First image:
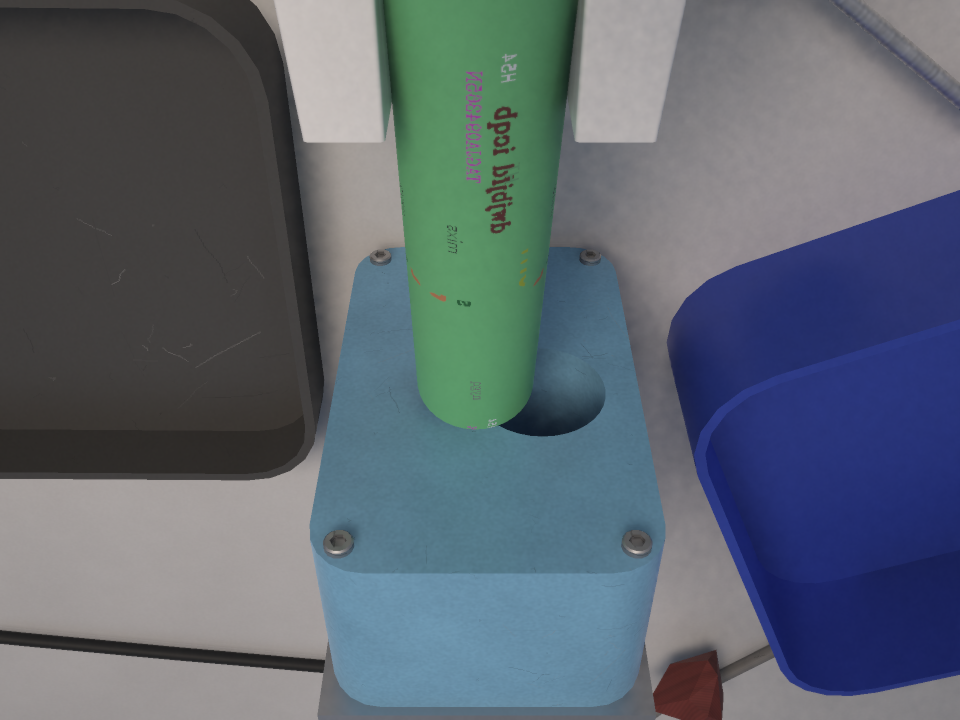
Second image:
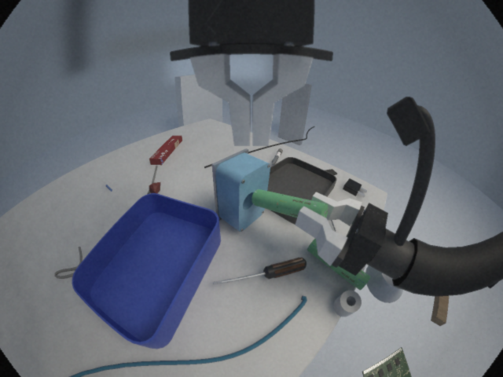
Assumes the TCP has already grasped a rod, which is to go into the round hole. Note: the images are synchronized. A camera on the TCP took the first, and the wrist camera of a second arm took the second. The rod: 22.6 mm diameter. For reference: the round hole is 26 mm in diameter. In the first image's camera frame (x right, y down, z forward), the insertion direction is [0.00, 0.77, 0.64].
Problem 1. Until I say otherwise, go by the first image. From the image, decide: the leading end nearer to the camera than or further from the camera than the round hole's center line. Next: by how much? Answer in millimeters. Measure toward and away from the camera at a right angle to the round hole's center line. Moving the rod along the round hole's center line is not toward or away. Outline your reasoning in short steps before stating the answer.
The first image: leading end at [475, 377], round hole at [539, 389]
The second image: leading end at [257, 197], round hole at [249, 201]
Let g be the gap along the axis, d the offset away from the first image's camera, and s the offset to the right in the first image
s ≈ -12.5 mm
In the first image it looks 1.6 mm out along the axis: 0.75 g + 0.66 d + 0.03 s = 1.6
In the second image it looks -9.8 mm across the axis (down is positive): 0.7 d + 0.72 s = -9.8
Solving: g = 3.6 mm, d = -1.1 mm
So: nearer, 1.1 mm
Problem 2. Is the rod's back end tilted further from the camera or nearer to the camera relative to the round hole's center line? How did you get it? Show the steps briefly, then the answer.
If it were straight, the rod would be seen about 49° from end-on
It's seen about 31° from end-on
Its back end leans 49 - 31 = 18° nearer to the camera, so its leading end points further from the camera
So: nearer
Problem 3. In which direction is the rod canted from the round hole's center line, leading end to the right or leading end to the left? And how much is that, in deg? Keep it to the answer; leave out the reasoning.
left, 1 degree
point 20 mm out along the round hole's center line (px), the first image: [543, 308]
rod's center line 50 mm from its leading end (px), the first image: [477, 204]
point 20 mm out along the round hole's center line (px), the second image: [261, 208]
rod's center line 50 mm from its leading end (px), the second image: [289, 205]
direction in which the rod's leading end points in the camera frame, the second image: [-0.73, -0.16, 0.66]
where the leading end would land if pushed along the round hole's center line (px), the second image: [255, 196]
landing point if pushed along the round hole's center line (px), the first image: [475, 391]
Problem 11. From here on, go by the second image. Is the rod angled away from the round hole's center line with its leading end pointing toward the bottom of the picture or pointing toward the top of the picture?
down
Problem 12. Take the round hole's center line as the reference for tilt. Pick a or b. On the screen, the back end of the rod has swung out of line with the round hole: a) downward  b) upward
b
